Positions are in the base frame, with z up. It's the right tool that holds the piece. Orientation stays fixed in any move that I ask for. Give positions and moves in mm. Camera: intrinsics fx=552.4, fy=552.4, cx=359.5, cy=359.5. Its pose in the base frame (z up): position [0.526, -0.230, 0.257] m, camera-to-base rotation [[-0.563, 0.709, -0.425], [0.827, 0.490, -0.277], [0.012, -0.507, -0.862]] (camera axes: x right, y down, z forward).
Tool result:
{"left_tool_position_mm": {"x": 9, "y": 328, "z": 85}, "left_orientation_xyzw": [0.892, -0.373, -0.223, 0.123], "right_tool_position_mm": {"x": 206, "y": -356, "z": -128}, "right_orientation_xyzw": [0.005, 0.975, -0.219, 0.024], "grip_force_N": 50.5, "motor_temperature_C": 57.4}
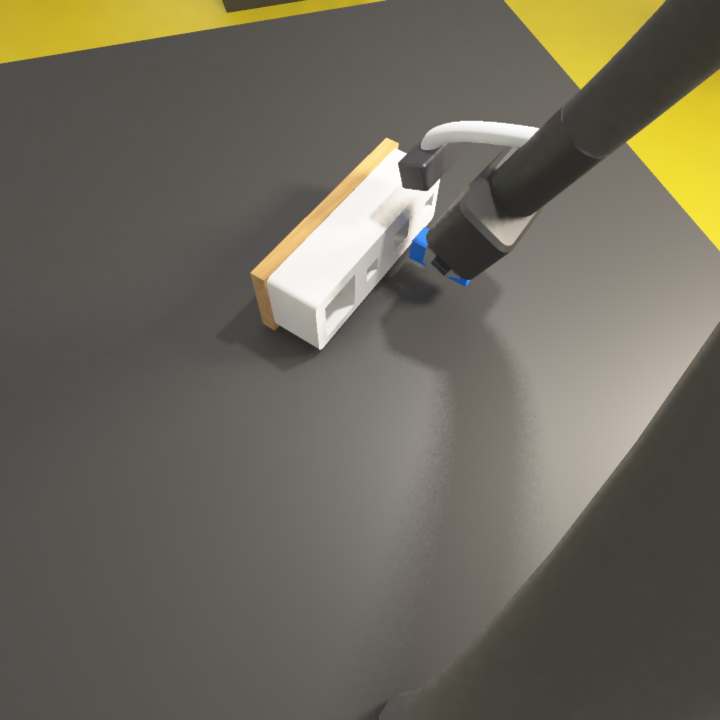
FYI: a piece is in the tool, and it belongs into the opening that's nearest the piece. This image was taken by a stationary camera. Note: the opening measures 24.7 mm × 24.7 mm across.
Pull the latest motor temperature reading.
57.4 C

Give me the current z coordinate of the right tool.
-128
